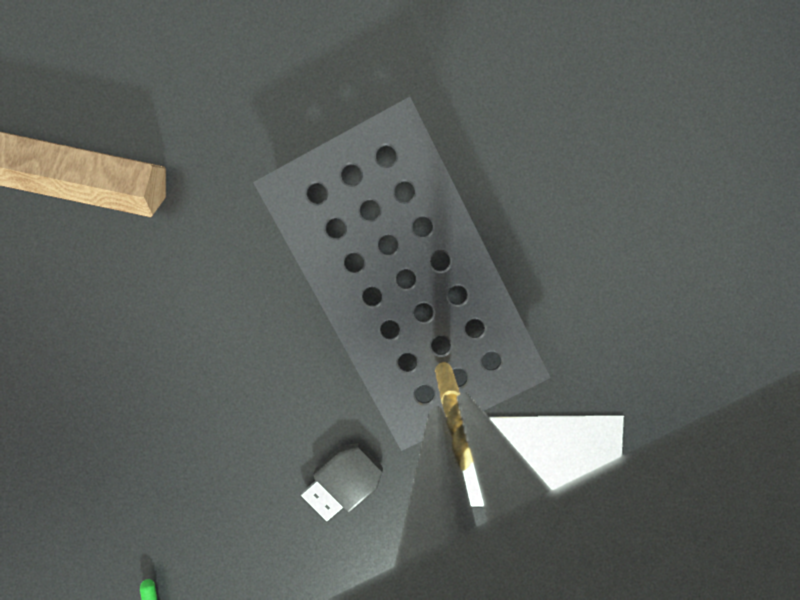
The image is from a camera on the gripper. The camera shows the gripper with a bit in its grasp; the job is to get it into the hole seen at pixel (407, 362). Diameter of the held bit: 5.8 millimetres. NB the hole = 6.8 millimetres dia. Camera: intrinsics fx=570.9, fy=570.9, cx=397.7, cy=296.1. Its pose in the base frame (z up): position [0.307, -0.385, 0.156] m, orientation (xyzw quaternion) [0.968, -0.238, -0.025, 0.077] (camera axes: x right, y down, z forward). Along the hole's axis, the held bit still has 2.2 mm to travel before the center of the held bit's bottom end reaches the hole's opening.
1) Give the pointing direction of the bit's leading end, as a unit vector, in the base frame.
[-0.01, 0.00, -1.00]
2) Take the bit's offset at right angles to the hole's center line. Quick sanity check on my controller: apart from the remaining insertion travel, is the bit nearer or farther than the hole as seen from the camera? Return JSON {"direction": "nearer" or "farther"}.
{"direction": "farther"}
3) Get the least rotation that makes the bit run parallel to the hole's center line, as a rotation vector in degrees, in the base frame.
[0, 0, 0]
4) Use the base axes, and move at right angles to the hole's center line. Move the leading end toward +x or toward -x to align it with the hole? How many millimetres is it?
9.9 mm -x
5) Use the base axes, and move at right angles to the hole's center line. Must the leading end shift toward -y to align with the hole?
no
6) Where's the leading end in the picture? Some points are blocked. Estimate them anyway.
(443, 370)
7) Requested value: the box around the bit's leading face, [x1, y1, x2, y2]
[436, 363, 450, 376]
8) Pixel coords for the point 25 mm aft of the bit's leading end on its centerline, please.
(449, 394)
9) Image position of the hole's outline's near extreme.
(406, 353)
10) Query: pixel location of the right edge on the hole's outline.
(417, 361)
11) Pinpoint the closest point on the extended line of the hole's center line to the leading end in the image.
(407, 364)
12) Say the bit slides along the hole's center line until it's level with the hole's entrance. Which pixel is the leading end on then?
(443, 368)
